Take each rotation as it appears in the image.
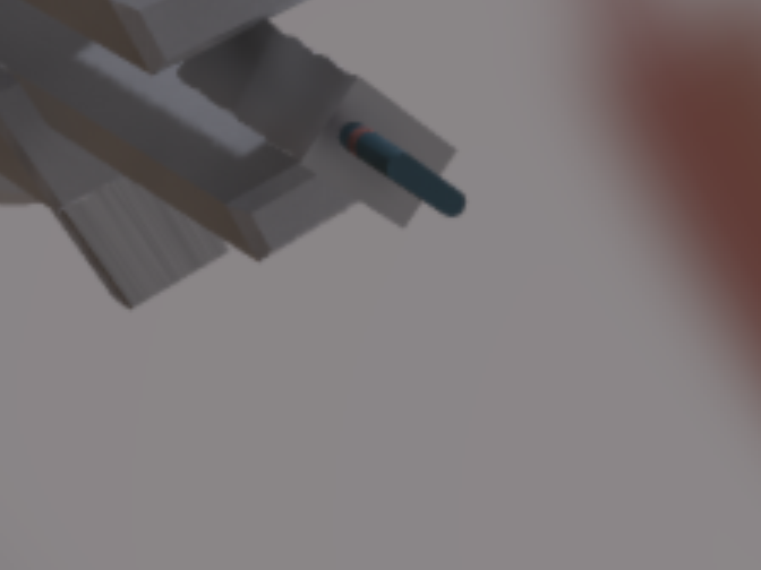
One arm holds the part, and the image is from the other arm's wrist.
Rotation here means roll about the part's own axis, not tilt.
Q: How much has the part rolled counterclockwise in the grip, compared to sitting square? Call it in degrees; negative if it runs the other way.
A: 30
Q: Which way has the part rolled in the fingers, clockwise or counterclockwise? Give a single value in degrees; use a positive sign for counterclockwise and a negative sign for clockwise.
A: 30
